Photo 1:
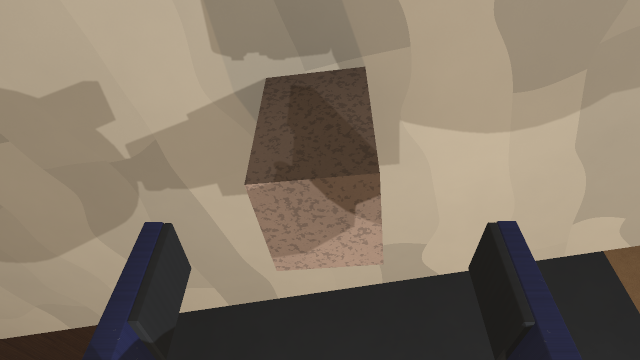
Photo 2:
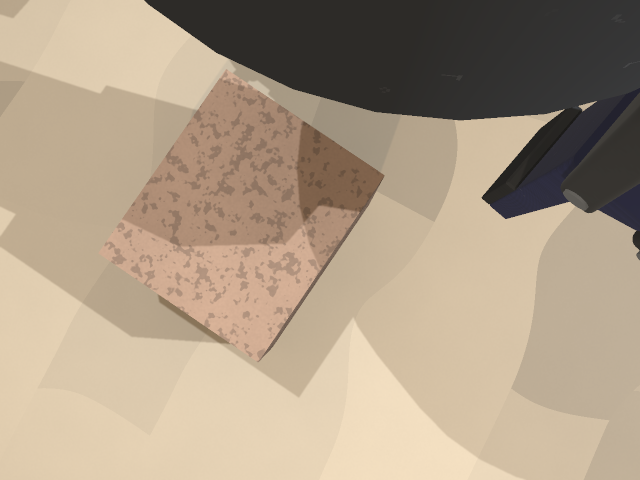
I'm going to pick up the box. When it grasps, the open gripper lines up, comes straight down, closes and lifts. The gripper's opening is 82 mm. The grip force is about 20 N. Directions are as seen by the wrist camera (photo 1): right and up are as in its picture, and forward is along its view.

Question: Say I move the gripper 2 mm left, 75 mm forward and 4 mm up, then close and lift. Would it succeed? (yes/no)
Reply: yes

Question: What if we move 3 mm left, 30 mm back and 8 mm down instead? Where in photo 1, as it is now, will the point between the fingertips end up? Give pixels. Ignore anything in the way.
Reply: (318, 308)

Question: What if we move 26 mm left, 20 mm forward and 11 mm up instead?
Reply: (250, 201)

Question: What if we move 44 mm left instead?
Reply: (172, 245)

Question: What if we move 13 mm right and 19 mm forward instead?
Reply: (366, 236)
